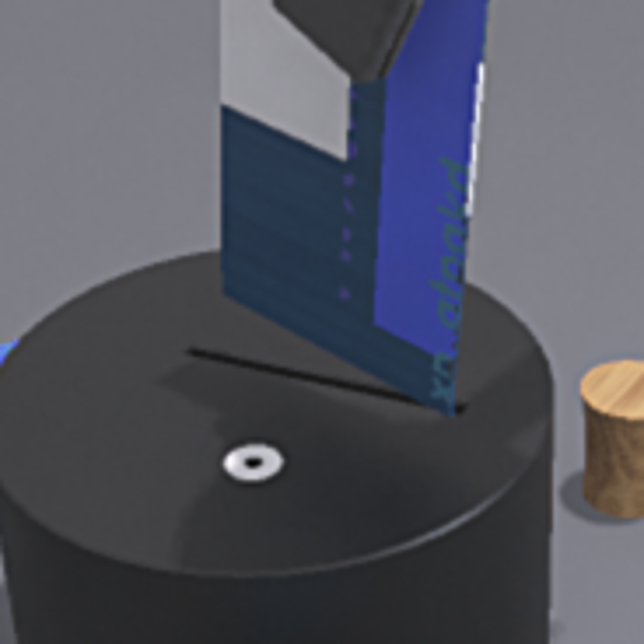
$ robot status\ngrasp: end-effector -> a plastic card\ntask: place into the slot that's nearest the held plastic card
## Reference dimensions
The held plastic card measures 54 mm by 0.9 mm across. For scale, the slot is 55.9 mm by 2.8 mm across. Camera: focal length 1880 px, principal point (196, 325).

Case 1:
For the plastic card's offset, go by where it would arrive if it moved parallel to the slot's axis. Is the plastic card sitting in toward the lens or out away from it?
in
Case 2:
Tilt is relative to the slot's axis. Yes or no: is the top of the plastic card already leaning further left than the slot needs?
no
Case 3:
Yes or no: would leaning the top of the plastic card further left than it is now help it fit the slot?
yes
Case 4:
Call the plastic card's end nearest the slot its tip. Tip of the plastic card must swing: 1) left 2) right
2
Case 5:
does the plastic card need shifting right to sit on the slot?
no
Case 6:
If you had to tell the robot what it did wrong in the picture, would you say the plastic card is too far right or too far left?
I'd say it's too far right.
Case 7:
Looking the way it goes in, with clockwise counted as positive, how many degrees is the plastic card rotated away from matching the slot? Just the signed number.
+17
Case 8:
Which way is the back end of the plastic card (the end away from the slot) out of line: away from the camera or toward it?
Toward it
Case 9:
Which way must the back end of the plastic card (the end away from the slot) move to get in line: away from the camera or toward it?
Away from the camera
